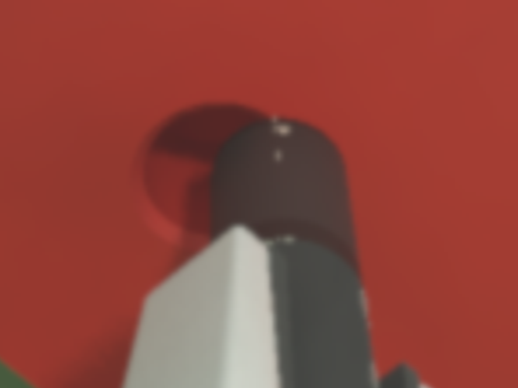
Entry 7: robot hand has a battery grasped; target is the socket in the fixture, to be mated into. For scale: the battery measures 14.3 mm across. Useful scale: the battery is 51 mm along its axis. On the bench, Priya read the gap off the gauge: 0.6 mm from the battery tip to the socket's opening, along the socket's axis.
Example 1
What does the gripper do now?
Swing the battery's rear end 4° farther from the camera, pivoting on its tip. Shift the battery 6 mm left. Then slide it straight in.
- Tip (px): [278, 177]
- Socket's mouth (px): [217, 179]
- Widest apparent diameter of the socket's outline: 150 px
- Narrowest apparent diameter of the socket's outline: 129 px
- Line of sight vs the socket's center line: 31°
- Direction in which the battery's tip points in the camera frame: [0.01, -0.34, 0.94]
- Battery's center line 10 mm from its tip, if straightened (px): [285, 230]
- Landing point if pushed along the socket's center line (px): [278, 174]
